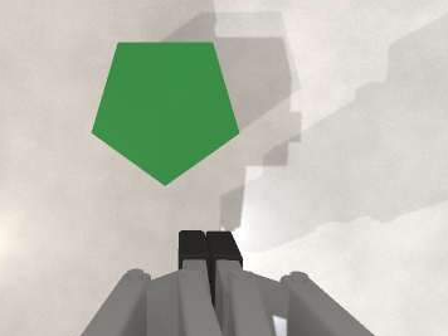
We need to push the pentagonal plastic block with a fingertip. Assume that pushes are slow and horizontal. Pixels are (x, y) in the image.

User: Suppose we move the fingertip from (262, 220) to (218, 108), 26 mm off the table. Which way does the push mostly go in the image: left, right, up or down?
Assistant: up

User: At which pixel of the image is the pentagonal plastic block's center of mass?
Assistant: (167, 109)

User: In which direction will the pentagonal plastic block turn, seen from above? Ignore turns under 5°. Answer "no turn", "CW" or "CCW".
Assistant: CCW
